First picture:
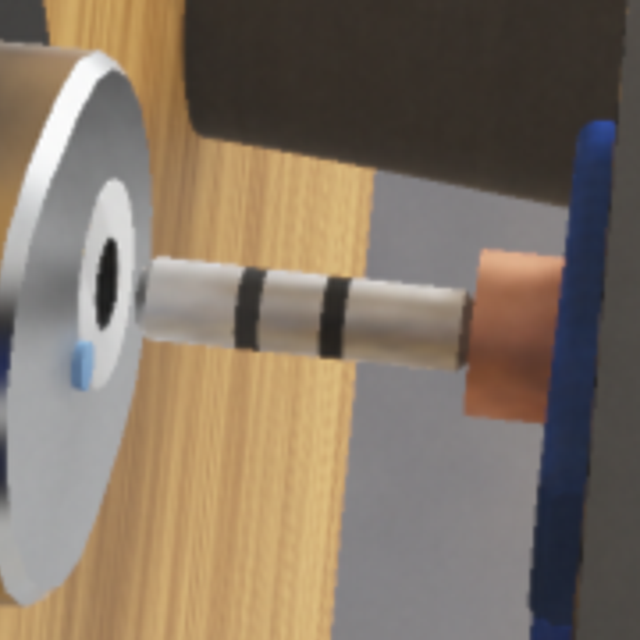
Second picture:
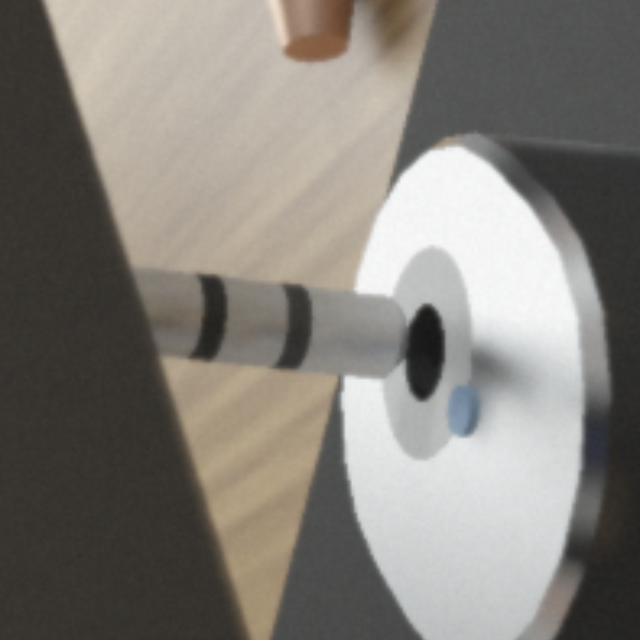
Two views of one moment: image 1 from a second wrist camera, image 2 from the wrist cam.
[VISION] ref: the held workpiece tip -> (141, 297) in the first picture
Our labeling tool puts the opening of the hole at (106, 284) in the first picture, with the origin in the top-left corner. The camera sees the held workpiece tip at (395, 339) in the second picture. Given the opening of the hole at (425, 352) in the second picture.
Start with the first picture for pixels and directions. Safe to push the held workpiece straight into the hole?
Yes. It's lined up and straight, so slide it straight in.
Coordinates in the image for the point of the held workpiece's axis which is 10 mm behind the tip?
(379, 322)
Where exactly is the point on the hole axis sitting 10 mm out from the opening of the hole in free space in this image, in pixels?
(346, 304)
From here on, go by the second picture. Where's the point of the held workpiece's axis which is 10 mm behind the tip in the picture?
(156, 312)
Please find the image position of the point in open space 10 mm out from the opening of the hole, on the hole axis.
(186, 332)
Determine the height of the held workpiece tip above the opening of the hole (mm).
1.4
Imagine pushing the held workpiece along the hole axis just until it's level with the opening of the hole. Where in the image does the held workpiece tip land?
(429, 341)
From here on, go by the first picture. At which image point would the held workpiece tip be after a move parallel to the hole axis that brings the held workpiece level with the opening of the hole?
(107, 294)
